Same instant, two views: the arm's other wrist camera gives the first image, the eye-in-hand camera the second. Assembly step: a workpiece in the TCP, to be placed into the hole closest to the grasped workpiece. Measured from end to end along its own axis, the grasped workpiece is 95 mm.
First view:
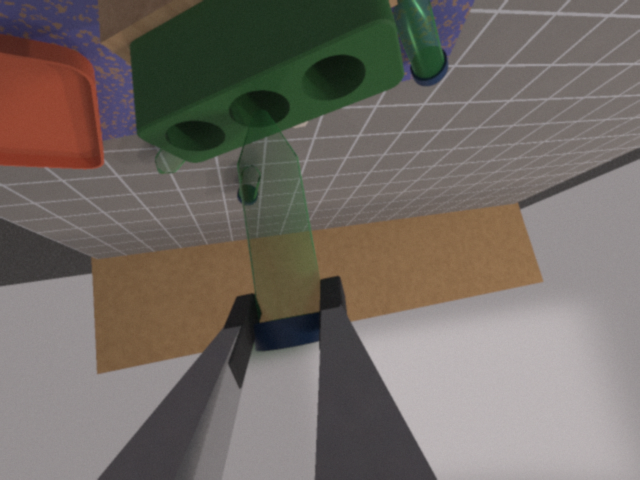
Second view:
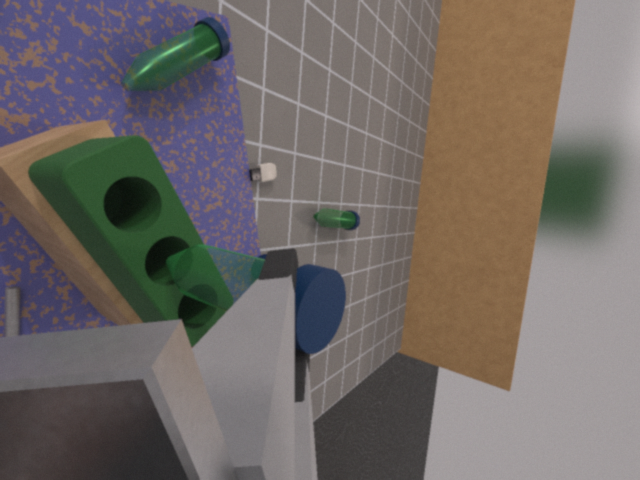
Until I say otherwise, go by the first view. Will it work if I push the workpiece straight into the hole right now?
Yes. It's lined up and straight, so slide it straight in.
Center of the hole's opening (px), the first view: (259, 110)
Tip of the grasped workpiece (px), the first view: (260, 114)
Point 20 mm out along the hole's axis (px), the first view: (267, 152)
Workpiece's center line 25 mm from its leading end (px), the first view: (269, 168)
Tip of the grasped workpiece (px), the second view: (172, 261)
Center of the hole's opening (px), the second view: (170, 261)
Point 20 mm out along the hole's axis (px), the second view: (192, 268)
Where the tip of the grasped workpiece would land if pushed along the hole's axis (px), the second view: (170, 261)
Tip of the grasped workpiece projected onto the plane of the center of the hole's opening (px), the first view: (259, 110)
